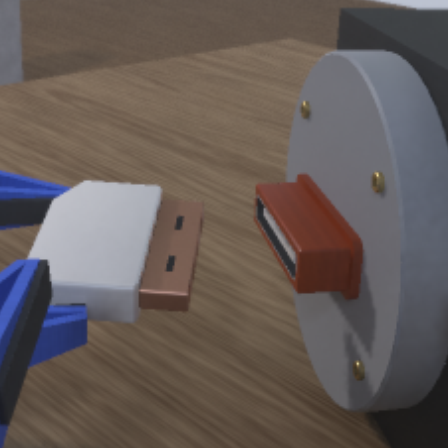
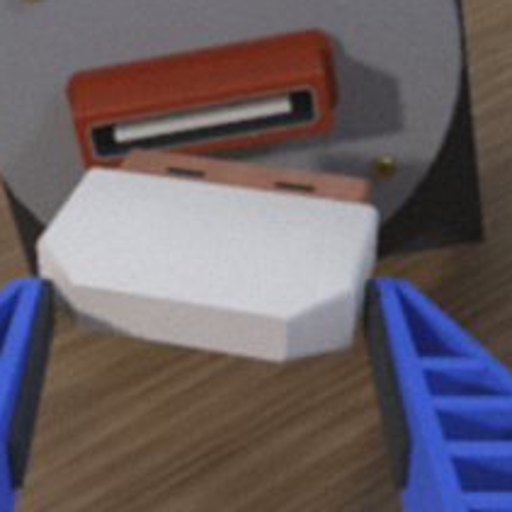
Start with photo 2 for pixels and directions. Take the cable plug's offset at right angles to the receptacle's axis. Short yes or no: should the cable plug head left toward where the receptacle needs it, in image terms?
Yes

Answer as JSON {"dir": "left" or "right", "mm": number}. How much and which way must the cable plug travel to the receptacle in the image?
{"dir": "left", "mm": 6.5}

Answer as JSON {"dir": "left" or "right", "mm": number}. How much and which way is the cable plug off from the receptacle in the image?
{"dir": "right", "mm": 6.5}

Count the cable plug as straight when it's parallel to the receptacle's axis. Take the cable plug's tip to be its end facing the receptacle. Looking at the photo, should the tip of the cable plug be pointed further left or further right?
It should be pointed further left.

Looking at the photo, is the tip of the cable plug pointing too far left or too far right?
It's pointing too far right.

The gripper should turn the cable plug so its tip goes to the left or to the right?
So the tip goes to the left.

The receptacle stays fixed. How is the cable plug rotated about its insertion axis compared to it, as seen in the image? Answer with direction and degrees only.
clockwise 11 degrees

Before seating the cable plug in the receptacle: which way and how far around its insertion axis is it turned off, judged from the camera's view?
clockwise 11°

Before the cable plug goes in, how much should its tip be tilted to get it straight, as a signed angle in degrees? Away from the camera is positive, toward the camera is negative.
+2°

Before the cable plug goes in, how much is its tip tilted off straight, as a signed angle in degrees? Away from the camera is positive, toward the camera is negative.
-2°

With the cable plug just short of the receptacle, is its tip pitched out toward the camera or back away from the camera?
Out toward the camera
